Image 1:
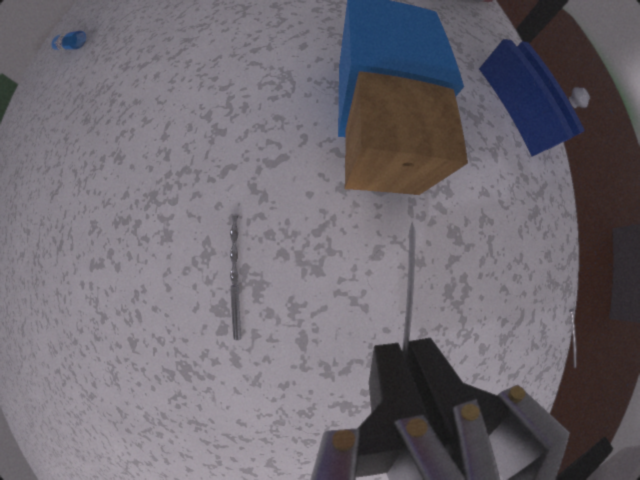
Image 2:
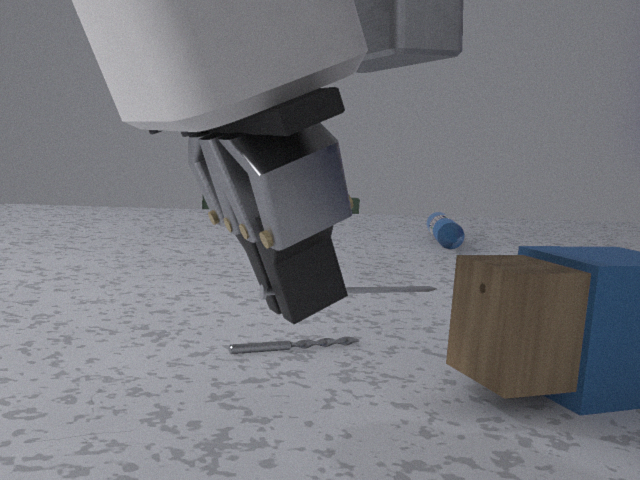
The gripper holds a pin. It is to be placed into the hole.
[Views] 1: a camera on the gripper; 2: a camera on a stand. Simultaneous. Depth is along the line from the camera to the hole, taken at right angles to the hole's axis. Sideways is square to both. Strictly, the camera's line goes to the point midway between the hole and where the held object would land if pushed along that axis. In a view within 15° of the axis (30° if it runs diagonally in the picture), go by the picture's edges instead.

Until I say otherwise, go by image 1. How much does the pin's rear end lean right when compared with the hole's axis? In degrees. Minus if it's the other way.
0
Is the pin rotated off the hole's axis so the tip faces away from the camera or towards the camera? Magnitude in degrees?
0°
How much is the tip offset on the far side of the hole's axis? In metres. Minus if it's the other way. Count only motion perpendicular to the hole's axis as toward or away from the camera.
-0.0001
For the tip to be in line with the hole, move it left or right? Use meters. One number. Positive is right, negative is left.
-0.0007
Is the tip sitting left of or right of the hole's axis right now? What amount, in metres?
0.0007 m right
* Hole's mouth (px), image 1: (407, 165)
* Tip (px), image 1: (412, 221)
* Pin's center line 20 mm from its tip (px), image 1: (410, 288)
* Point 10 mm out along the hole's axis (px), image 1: (409, 195)
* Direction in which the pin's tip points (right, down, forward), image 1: [0.04, -1.00, 0.08]
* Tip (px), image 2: (436, 288)
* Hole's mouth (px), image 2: (481, 288)
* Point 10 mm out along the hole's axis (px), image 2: (456, 288)
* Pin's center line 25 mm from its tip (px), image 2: (367, 290)
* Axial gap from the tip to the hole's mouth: 0.0182 m
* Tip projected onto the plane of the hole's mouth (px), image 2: (483, 287)
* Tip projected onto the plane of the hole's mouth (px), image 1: (410, 165)
